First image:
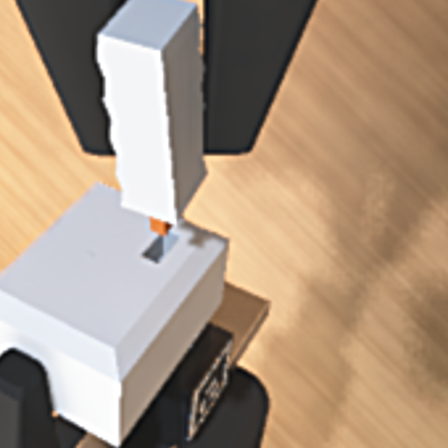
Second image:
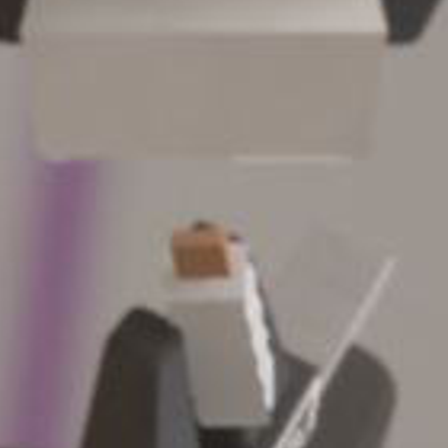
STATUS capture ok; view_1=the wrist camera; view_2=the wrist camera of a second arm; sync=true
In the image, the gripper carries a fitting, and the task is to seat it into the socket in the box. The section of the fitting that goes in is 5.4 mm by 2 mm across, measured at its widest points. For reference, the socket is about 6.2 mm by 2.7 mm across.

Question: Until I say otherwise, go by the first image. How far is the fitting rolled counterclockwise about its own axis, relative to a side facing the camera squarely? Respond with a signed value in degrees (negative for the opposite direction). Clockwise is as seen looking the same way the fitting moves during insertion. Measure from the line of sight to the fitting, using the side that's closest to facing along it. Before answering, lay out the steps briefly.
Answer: Across its tip, its midline runs from x=161, y=216 to x=175, y=221
Square to the camera, that would run from x=160, y=219 to x=176, y=217
So it's rolled about 31° clockwise
Answer: -31
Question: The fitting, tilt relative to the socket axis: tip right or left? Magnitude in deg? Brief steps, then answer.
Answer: Tip at x=168, y=218
20 mm back along its center line: x=156, y=95
If it were straight, that would be at x=178, y=81
The difference has a component of 20.5 px left
At about 9.55 px/mm, that's 20.5 / 9.55 = 2.1 mm
Its rear end leans asin(2.1 / 20) = 6° that way, so its tip points right
Answer: 6° right
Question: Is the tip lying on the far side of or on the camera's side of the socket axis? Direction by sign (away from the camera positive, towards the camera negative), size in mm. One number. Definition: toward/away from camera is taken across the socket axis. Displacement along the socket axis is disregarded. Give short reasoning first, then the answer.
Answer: The first image: tip at x=168, y=218, socket at x=161, y=245
The second image: tip at x=196, y=237, socket at x=140, y=128
Let g be the gap along the axis, d the offset away from the first image's camera, and s the offset to the right in the first image
s ≈ 0.7 mm
In the first image it looks 3.3 mm out along the axis: 0.7 g + 0.71 d = 3.3
In the second image it looks 11.0 mm out along the axis: 0.75 g - 0.36 d + 0.56 s = 11.0
Solving: g = 11.1 mm, d = -6.3 mm
Answer: -6.3
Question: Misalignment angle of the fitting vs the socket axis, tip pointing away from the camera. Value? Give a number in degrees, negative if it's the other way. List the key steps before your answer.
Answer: If it were straight, the fitting would be seen about 47° from end-on
It's seen about 40° from end-on
Its rear end leans 47 - 40 = 7° towards the camera, so its tip points away from the camera
Answer: 7
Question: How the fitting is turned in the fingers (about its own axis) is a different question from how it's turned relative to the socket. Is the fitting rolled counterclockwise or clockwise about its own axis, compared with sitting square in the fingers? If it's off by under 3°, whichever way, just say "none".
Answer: clockwise
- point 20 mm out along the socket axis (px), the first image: x=168, y=128
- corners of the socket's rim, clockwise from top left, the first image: x=164, y=228, x=181, y=235, x=158, y=263, x=140, y=255
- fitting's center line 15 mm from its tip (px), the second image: x=219, y=326
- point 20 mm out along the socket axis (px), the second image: x=147, y=268
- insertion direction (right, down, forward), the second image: [0.01, -0.78, -0.63]
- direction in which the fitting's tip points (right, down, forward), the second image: [-0.16, -0.74, -0.65]
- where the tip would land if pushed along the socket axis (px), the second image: x=196, y=155
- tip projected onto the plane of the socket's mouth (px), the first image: x=164, y=280
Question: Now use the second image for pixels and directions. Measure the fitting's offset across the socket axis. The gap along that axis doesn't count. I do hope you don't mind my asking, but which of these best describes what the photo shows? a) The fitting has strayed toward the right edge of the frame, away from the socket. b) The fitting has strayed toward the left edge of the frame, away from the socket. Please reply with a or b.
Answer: a
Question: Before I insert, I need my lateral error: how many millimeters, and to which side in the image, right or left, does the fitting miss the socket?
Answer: 5.1 mm, right
